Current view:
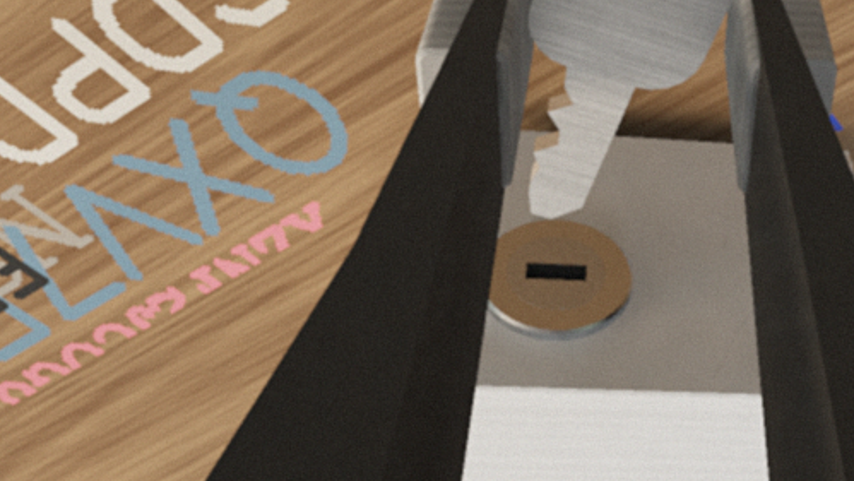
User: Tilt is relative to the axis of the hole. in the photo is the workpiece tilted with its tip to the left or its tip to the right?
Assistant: left
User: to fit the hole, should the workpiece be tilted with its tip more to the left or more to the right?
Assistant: right
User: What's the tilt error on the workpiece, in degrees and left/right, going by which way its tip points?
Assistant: 13.9° left
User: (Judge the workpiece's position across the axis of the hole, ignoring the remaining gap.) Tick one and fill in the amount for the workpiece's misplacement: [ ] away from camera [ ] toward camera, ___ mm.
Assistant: Toward camera, 13.2 mm
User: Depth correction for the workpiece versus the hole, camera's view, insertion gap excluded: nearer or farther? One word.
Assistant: farther
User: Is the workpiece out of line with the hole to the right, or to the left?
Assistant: left
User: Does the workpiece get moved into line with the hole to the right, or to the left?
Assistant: right
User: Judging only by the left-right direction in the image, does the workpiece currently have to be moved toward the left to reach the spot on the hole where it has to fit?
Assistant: No
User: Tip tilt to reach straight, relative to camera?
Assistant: 1.6° away from the camera.
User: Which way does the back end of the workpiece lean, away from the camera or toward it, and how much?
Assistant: Away from the camera, 1.6 degrees.
